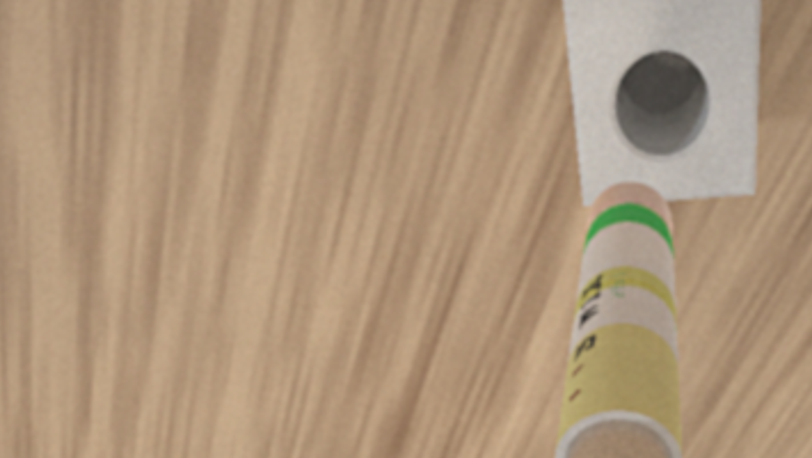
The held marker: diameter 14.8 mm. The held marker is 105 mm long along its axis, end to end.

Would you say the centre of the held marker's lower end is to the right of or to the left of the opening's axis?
Left
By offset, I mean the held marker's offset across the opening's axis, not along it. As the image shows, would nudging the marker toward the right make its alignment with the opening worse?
No
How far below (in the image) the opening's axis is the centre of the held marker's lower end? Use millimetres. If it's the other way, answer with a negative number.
10.6
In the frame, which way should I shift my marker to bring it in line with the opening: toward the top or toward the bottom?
top
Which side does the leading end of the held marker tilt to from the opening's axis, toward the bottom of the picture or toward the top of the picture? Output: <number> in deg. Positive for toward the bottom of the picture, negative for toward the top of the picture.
-3
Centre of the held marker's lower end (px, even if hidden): (629, 222)
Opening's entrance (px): (662, 106)
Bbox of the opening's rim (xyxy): [614, 51, 709, 157]
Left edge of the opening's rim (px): (614, 106)
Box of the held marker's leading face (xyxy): [593, 185, 665, 257]
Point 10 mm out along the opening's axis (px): (662, 118)
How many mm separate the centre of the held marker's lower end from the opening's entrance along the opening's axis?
Can't tell exactly from nearly end-on: roughly 33 to 53 mm. A look from the side would settle it.
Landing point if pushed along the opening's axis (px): (633, 161)
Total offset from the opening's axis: 12.1 mm
